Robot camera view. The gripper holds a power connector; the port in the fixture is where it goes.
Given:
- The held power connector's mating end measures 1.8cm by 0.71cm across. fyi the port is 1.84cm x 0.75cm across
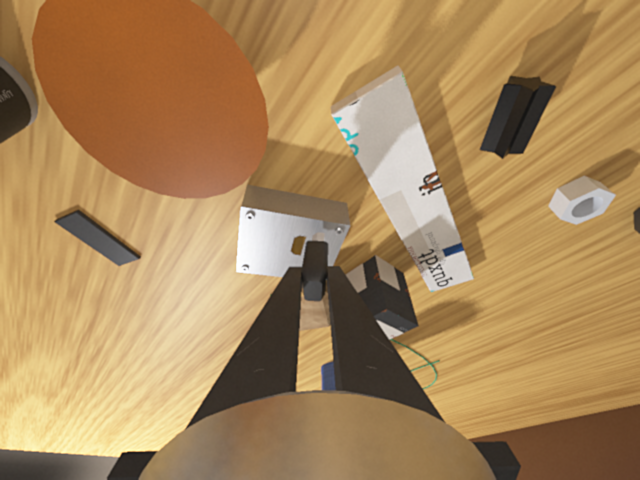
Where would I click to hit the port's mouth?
(297, 245)
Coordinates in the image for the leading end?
(318, 243)
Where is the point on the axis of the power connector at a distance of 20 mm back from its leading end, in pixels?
(315, 268)
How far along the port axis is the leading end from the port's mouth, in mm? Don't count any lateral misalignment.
8.3 mm
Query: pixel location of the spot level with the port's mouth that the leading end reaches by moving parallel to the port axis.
(318, 233)
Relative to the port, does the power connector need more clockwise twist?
Yes.
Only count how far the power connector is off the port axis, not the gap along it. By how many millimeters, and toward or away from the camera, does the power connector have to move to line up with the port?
11.0 mm away from the camera.
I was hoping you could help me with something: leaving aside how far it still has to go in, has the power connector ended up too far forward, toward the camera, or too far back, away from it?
forward
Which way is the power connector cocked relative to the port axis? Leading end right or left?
Right
